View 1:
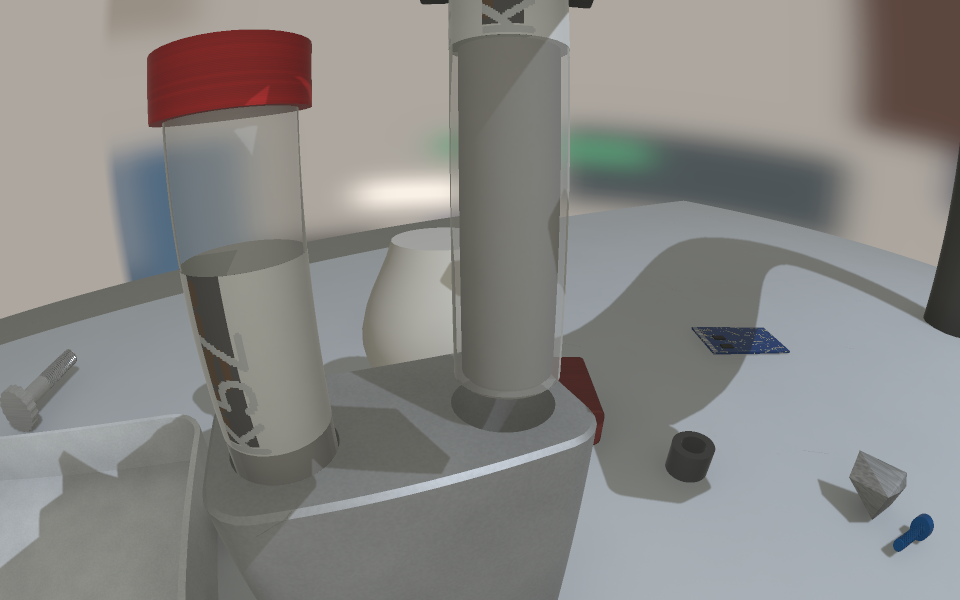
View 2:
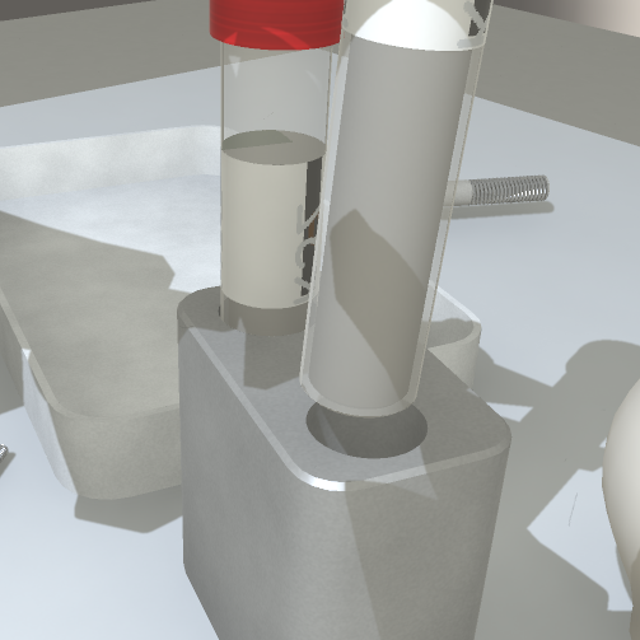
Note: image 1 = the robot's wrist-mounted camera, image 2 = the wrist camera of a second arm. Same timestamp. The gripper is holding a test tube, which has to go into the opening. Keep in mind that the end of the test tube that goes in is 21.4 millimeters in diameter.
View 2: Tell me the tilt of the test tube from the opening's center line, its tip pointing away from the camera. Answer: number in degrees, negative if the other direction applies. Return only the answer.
-1

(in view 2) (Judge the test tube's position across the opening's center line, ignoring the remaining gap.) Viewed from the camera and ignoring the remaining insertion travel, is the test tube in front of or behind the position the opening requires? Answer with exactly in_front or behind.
in_front

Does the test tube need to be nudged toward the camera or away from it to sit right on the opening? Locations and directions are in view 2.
Away from it
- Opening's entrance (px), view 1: (503, 400)
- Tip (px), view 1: (507, 375)
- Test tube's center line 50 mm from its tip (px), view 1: (509, 116)
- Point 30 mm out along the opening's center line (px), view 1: (508, 266)
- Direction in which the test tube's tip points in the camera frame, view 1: [0.01, 0.95, 0.31]
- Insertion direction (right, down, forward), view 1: [-0.01, 0.93, 0.37]
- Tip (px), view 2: (357, 388)
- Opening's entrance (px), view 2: (366, 422)
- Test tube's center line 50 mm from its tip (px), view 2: (400, 115)
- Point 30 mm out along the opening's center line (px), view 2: (380, 276)
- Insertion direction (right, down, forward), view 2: [-0.03, 0.85, 0.52]
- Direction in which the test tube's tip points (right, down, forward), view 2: [-0.09, 0.85, 0.51]
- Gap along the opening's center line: 8 mm
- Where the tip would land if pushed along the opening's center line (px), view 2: (354, 423)
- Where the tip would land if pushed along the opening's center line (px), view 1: (505, 406)

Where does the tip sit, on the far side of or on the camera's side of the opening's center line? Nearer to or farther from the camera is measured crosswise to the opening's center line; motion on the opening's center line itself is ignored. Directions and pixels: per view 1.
Camera's side

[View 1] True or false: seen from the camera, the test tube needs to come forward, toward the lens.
False
